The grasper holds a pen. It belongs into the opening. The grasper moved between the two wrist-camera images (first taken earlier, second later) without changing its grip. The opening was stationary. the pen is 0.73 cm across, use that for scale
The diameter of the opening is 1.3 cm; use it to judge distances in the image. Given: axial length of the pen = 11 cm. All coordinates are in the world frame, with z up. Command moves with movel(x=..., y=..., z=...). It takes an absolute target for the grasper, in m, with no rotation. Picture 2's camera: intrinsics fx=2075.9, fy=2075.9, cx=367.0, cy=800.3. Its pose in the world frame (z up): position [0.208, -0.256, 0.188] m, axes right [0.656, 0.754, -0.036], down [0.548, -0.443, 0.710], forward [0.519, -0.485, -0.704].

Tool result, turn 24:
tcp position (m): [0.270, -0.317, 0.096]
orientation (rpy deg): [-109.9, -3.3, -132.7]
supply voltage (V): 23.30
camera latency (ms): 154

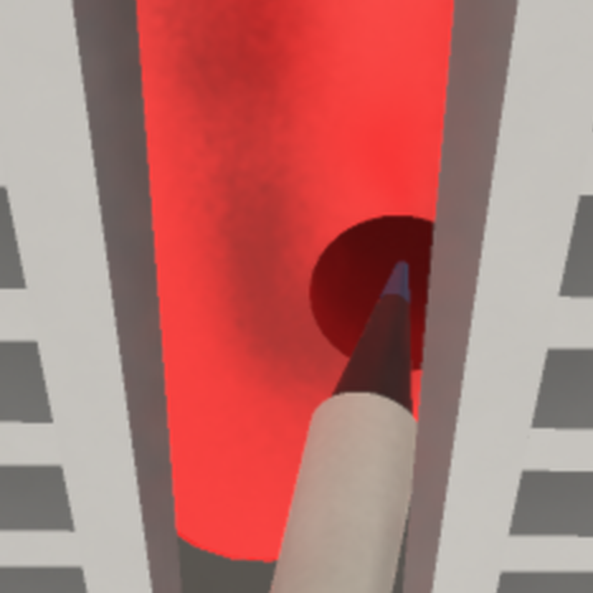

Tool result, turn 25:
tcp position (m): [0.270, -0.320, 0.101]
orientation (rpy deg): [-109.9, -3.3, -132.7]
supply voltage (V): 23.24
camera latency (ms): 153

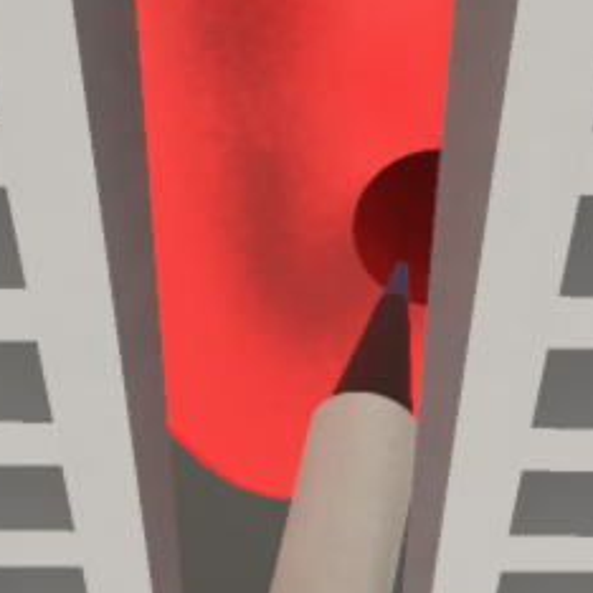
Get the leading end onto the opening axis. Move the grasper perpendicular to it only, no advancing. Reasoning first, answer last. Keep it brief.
Now at [0.270, -0.320, 0.101]
Move by [0.004, 0.000, 0.000]
x: 0.270 + 0.004 = 0.274
y: -0.320 + 0.000 = -0.320
z: 0.101 + 0.000 = 0.101
Final answer: movel(x=0.274, y=-0.320, z=0.101)
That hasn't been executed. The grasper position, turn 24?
[0.270, -0.317, 0.096]
